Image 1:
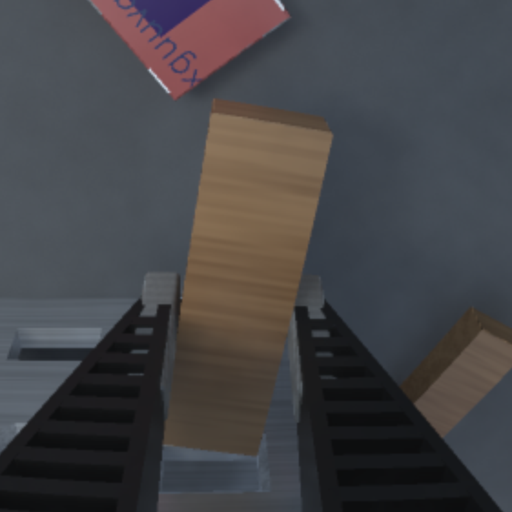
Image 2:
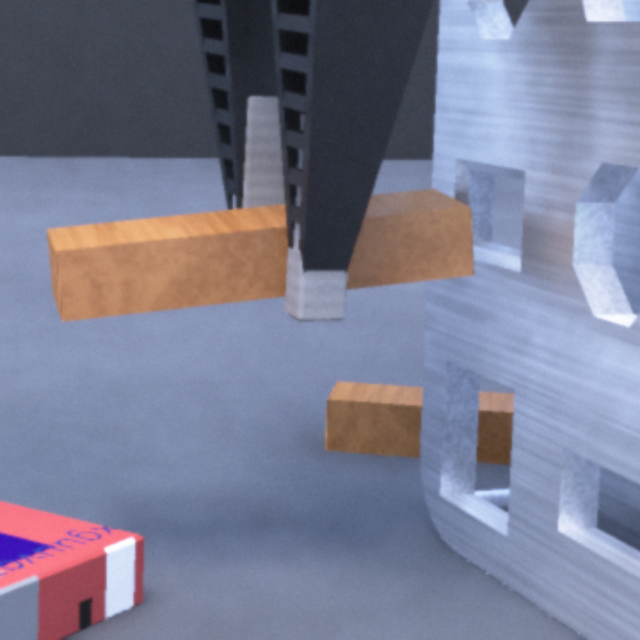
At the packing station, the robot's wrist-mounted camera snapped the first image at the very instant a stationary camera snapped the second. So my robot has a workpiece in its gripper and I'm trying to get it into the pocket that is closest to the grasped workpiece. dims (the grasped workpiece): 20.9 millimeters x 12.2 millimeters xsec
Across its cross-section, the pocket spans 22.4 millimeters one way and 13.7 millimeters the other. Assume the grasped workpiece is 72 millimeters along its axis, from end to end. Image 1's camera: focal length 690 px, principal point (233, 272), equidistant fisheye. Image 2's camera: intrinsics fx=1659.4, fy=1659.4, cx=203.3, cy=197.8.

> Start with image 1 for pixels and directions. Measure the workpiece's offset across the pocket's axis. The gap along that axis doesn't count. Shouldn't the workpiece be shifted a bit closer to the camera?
Yes
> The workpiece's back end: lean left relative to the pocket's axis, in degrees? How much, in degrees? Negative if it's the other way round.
-9.0
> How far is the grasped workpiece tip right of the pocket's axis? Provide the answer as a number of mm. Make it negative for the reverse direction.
0.1
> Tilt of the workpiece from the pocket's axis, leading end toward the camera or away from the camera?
Toward
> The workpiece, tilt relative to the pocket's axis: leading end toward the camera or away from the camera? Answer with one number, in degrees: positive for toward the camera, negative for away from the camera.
6.8
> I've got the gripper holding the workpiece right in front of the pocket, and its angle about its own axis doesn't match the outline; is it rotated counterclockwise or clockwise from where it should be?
It's rotated 2.6° clockwise from where it should be.
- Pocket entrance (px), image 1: (210, 462)
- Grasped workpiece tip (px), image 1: (209, 433)
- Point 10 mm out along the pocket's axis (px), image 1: (209, 432)
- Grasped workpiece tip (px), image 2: (454, 230)
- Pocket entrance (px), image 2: (486, 213)
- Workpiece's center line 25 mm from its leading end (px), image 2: (318, 245)
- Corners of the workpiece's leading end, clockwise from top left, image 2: (435, 188), (471, 206), (475, 275), (438, 252)
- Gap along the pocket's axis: 6.2 mm
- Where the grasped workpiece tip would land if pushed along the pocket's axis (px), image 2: (485, 230)
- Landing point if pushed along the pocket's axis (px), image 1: (210, 452)
